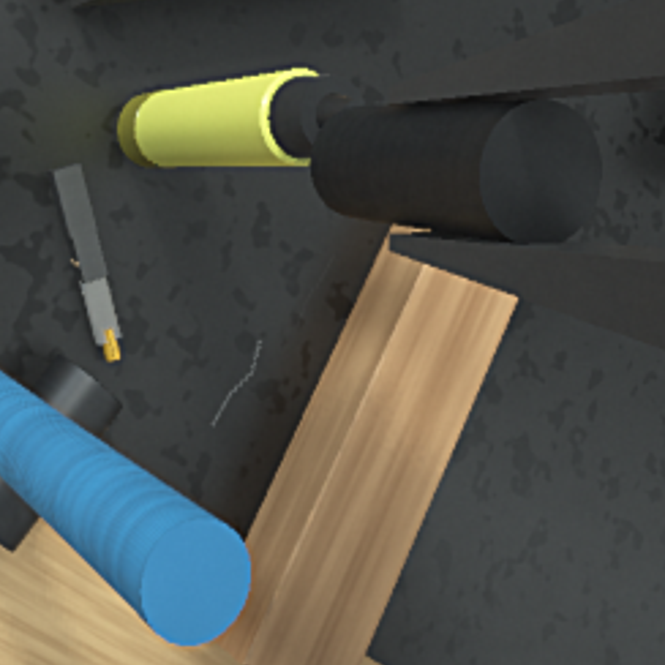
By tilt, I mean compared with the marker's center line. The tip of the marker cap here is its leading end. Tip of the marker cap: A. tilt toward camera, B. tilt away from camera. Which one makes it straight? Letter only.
A
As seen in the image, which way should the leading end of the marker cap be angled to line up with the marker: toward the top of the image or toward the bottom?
bottom
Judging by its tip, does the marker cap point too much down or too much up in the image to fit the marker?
up
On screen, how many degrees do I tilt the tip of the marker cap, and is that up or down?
2°, down
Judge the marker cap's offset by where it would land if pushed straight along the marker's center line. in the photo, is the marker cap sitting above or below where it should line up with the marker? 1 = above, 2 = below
2
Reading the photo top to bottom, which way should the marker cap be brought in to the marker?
Toward the top
